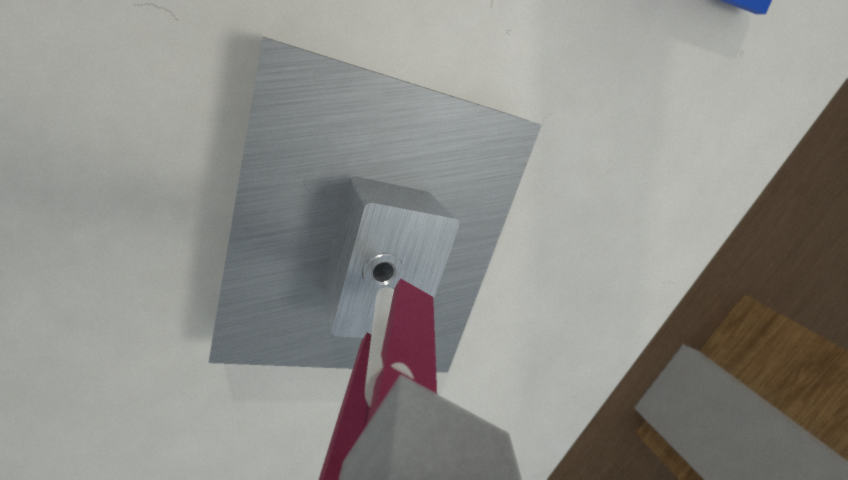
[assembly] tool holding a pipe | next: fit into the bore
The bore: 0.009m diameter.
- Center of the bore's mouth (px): (383, 273)
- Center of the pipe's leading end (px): (387, 298)
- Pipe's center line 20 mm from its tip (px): (387, 306)
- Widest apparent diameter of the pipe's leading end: 22 px
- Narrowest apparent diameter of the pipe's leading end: 22 px
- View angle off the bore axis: 31 degrees
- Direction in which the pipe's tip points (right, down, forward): [-0.09, -0.02, 1.00]
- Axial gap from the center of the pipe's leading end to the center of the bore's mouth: 14.1 mm
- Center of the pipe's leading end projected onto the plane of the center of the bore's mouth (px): (379, 280)
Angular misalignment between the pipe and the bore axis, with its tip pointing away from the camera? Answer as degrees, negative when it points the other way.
27
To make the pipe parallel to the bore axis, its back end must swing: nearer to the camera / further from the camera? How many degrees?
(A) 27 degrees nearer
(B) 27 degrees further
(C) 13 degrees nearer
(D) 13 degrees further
B
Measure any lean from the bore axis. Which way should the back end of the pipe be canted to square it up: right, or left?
It should be canted right.
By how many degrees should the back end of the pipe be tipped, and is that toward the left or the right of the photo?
3°, toward the right.
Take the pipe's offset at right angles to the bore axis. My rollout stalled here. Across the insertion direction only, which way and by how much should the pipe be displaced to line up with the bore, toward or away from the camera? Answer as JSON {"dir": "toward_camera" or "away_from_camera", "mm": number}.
{"dir": "toward_camera", "mm": 2.1}
